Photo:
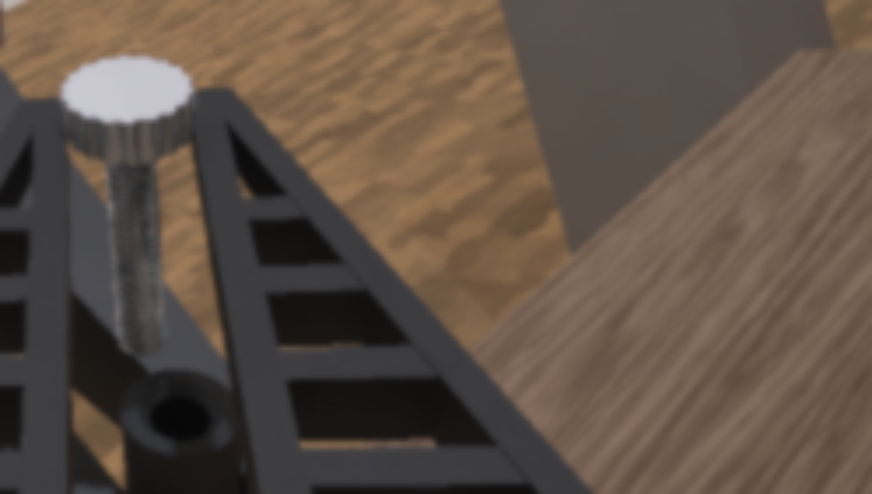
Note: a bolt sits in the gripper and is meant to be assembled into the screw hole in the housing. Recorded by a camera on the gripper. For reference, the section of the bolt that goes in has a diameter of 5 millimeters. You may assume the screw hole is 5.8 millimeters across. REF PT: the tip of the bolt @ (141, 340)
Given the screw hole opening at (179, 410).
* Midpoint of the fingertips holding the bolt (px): (126, 111)
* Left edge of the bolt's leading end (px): (117, 340)
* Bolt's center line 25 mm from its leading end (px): (129, 132)
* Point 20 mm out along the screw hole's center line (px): (174, 239)
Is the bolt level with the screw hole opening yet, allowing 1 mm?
Yes
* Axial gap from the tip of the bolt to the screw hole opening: 0.2 mm
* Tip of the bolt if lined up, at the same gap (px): (179, 409)
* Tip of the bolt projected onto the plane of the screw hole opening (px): (142, 341)
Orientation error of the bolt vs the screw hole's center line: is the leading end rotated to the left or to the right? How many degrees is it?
Right, 1°
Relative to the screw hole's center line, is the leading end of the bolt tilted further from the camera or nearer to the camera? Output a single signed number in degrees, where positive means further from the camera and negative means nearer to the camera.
0
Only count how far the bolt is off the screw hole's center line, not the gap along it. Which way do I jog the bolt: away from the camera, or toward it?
toward
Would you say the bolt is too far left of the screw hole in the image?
Yes
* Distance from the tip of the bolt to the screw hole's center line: 10.1 mm
